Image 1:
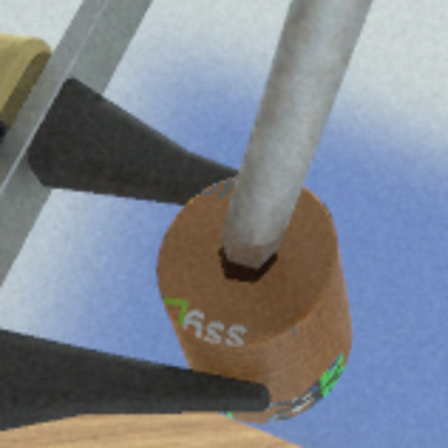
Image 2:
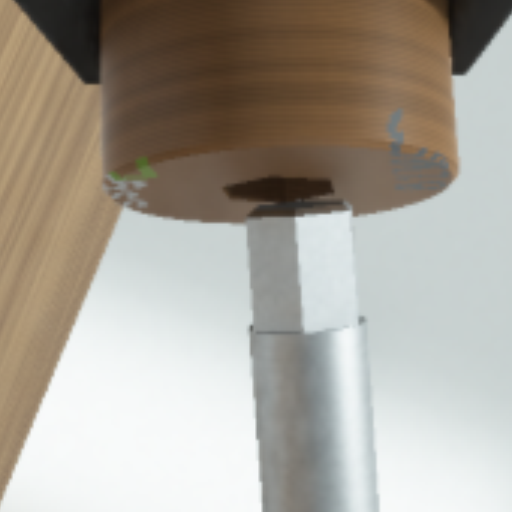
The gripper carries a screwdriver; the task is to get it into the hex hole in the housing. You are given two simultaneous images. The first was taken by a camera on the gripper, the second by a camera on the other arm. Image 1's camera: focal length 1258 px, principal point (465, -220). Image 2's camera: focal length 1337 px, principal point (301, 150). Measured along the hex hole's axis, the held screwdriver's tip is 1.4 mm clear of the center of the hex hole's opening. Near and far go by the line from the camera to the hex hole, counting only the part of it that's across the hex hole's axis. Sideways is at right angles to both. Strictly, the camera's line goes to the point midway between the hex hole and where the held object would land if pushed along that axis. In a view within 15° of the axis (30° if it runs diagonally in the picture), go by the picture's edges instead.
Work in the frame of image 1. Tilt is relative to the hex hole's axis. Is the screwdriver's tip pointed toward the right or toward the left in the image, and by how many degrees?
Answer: Toward the left, 14°
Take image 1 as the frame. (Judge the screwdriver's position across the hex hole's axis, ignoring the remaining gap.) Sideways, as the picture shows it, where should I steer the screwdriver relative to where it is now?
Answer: Further left
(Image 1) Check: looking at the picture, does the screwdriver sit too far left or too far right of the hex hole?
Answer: Too far right
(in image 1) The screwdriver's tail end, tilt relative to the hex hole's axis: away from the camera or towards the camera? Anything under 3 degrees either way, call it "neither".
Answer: towards
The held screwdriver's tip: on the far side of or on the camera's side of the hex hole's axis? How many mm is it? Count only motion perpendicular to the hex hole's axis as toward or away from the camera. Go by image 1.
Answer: far side, 1.4 mm
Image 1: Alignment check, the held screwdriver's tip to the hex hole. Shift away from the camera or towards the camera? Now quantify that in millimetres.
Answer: towards, 1.4 mm
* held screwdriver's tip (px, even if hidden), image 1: (249, 241)
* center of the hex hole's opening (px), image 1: (247, 255)
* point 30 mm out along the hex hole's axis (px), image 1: (221, 159)
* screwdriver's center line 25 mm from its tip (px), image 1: (273, 170)
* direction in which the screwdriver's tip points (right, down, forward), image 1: [-0.26, 0.68, 0.68]
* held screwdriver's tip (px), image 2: (299, 204)
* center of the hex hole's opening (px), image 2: (278, 190)
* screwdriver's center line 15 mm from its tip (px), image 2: (311, 382)
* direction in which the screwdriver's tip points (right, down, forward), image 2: [-0.07, -1.00, -0.03]
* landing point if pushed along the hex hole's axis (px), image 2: (298, 189)
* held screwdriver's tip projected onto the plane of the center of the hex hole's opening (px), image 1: (250, 245)
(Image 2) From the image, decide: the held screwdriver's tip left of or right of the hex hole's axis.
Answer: right
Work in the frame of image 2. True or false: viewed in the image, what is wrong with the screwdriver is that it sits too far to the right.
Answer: True
